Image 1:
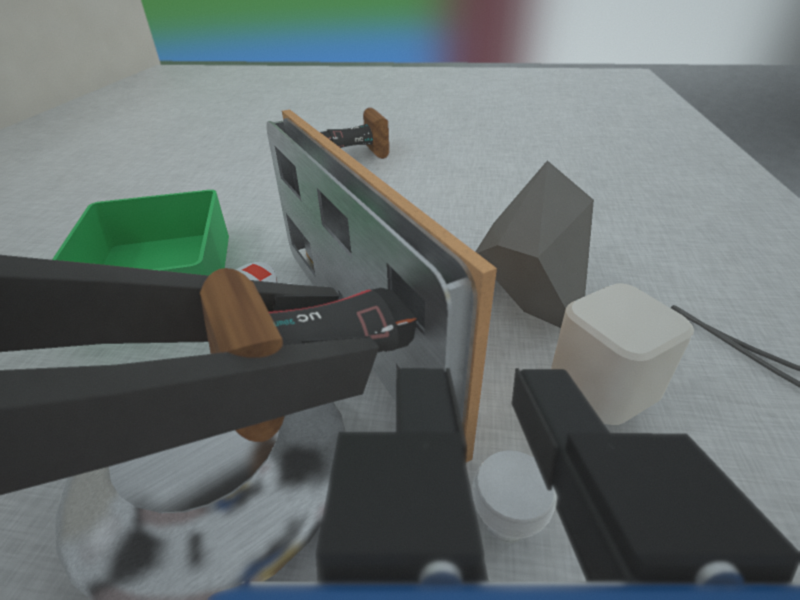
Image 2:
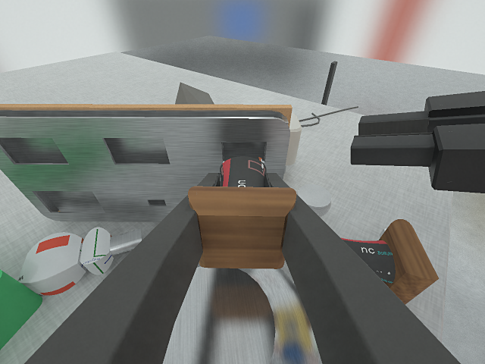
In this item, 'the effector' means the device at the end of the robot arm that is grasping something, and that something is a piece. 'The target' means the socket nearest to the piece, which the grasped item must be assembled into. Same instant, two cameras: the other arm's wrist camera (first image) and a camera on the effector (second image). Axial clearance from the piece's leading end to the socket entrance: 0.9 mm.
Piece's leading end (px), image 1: (402, 313)
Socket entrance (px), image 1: (404, 298)
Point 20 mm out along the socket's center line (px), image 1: (358, 314)
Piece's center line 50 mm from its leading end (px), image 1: (280, 344)
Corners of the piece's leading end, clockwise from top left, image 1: (391, 290), (417, 318), (414, 338), (389, 309)
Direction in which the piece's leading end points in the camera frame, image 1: [0.87, -0.20, 0.45]
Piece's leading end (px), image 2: (243, 162)
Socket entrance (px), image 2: (244, 152)
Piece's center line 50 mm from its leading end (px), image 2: (242, 210)
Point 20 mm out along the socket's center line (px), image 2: (243, 171)
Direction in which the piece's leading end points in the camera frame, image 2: [0.01, -0.56, 0.83]
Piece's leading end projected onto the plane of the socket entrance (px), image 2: (243, 162)
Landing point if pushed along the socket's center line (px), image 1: (404, 313)
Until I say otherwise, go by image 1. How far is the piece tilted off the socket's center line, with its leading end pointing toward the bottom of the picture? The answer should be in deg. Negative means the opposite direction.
6
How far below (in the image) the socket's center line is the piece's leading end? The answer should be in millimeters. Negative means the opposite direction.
6
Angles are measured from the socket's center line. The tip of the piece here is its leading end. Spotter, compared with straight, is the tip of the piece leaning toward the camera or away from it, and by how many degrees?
Away from the camera, 5°
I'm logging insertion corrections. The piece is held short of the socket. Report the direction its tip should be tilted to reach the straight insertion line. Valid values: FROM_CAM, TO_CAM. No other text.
TO_CAM
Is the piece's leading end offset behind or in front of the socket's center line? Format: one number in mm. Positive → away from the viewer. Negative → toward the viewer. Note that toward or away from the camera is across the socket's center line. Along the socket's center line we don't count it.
6
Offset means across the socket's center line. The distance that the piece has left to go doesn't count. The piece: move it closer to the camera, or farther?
Closer
